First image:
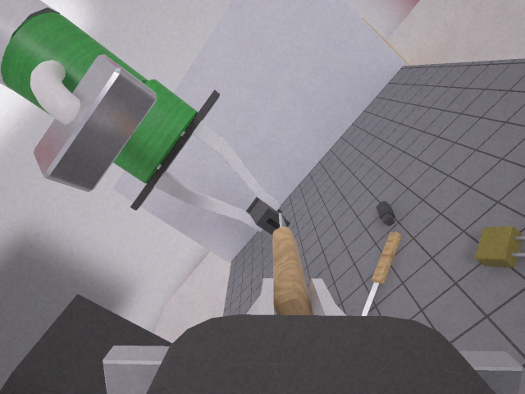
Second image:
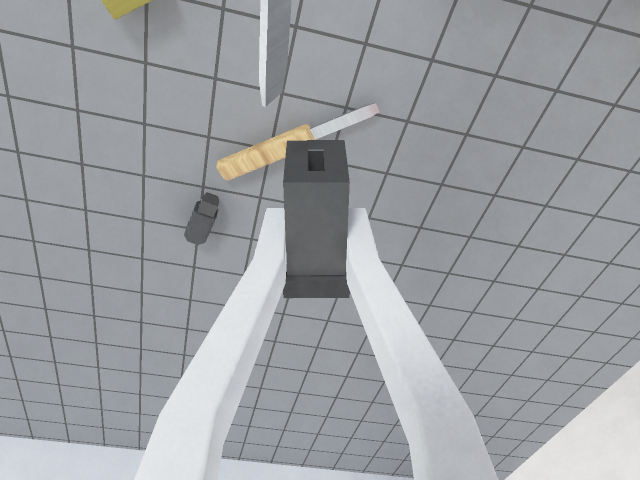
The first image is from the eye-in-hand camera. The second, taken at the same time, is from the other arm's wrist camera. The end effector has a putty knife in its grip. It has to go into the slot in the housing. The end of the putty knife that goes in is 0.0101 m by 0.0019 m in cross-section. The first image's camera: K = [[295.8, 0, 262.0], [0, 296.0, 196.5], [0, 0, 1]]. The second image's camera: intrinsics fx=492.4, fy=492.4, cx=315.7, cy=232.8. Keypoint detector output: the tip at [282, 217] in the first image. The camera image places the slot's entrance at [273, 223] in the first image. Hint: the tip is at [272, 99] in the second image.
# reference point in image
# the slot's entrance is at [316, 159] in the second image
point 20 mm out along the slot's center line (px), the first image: [279, 231]
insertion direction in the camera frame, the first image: [-0.21, -0.24, 0.95]
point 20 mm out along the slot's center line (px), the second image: [316, 94]
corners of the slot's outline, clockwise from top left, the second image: [308, 150], [323, 149], [324, 170], [308, 170]
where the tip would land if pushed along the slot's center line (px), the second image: [276, 171]
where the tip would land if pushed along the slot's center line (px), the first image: [275, 209]
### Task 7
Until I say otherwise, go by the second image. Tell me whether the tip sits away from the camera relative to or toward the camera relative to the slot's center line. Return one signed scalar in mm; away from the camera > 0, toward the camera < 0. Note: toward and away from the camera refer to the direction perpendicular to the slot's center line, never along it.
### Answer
-6.4
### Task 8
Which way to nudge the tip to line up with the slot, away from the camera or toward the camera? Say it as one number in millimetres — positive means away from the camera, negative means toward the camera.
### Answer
6.4
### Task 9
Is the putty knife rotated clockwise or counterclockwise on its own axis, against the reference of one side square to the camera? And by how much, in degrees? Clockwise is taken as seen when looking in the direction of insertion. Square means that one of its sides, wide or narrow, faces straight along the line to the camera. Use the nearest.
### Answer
31.0° clockwise
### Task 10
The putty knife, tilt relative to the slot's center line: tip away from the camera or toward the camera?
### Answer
away
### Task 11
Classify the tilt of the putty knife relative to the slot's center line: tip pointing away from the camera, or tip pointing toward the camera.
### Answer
away
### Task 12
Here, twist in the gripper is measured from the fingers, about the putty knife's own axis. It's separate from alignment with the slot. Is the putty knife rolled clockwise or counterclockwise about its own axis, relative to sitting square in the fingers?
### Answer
counterclockwise
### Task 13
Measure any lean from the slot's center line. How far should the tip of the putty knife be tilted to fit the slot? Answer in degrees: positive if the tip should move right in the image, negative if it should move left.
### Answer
+5.5°
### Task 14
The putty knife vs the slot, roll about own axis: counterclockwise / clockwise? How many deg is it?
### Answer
28.9° clockwise
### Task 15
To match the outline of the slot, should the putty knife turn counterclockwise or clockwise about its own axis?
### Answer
counterclockwise
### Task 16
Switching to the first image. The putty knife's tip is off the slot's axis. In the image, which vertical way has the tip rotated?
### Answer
Down
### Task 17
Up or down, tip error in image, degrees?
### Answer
Down 3.2°
